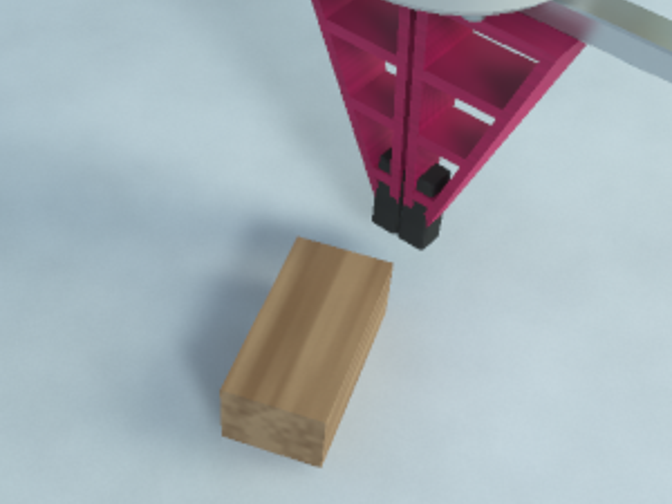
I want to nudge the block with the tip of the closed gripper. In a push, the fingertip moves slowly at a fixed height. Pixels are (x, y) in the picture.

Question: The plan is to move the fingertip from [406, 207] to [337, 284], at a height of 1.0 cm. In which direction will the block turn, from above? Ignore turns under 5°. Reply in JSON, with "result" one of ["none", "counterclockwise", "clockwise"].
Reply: {"result": "none"}
